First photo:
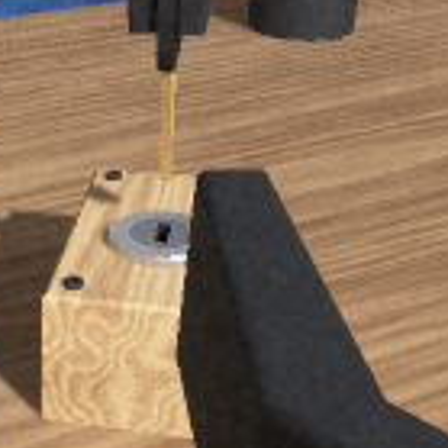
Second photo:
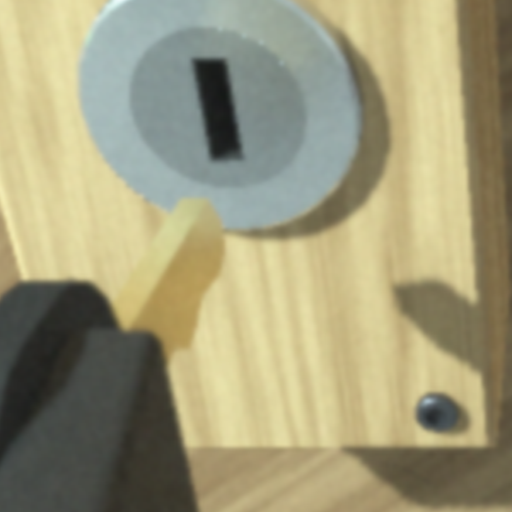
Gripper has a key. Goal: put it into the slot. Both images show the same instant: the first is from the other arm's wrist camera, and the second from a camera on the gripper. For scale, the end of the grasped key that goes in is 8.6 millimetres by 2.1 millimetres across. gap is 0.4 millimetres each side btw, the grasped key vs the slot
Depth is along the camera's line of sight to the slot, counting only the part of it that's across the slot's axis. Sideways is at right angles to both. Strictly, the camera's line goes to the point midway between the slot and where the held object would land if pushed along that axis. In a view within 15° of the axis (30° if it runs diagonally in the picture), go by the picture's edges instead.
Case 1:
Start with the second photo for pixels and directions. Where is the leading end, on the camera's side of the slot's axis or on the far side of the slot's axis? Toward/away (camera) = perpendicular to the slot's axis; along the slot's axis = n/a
Far side
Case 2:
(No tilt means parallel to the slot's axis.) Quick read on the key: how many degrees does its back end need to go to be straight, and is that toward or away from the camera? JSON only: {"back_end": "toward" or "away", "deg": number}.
{"back_end": "away", "deg": 7}
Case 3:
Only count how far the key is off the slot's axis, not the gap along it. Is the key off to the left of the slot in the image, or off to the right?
It's off to the right.
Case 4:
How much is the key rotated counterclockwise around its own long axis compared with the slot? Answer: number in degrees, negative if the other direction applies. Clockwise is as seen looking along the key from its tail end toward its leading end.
0
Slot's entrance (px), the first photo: [162, 232]
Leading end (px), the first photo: [165, 178]
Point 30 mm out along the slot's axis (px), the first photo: [169, 101]
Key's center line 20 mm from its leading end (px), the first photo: [168, 96]
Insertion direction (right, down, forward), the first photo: [0.02, 0.89, 0.45]
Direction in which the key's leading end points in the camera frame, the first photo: [0.06, 0.82, 0.57]
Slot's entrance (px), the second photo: [218, 110]
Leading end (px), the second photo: [210, 235]
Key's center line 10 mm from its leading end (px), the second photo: [180, 287]
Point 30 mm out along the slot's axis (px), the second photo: [129, 310]
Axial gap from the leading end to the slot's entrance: 10.3 mm
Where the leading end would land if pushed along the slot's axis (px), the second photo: [235, 173]
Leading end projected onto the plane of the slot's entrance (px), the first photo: [163, 221]
